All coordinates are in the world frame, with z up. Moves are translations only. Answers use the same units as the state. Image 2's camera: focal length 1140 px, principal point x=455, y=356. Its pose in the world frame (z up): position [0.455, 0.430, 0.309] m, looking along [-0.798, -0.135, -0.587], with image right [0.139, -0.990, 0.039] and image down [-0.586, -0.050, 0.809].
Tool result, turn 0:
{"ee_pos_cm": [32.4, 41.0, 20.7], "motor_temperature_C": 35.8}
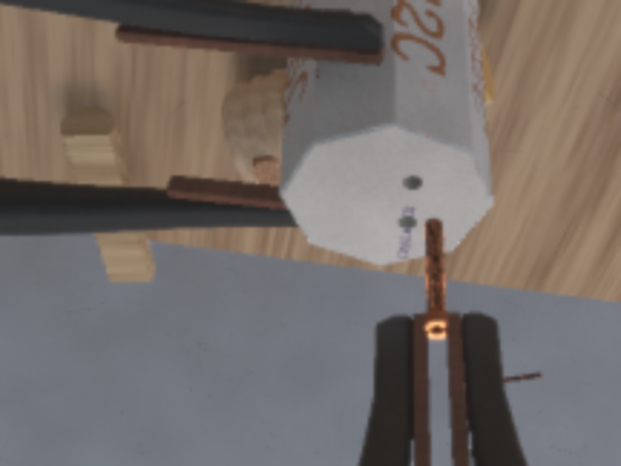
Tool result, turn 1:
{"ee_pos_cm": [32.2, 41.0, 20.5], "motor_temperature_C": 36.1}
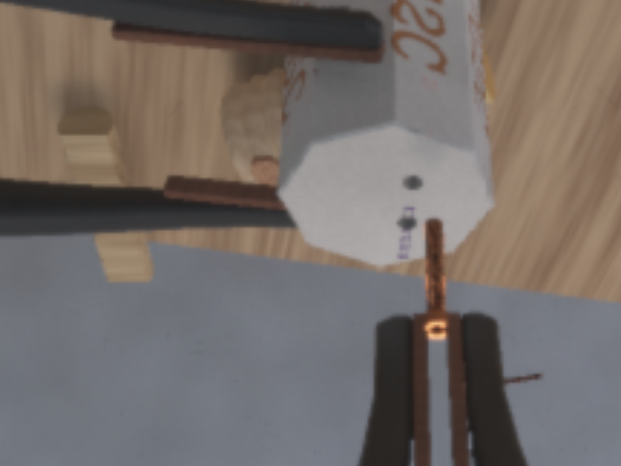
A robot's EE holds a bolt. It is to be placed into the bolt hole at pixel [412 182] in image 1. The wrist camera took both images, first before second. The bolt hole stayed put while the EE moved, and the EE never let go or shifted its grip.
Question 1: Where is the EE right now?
[32.2, 41.0, 20.5]
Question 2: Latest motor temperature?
36.1 C
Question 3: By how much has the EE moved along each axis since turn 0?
[-0.2, 0.0, -0.2]
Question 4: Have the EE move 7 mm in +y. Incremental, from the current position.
[0.0, 0.7, 0.0]
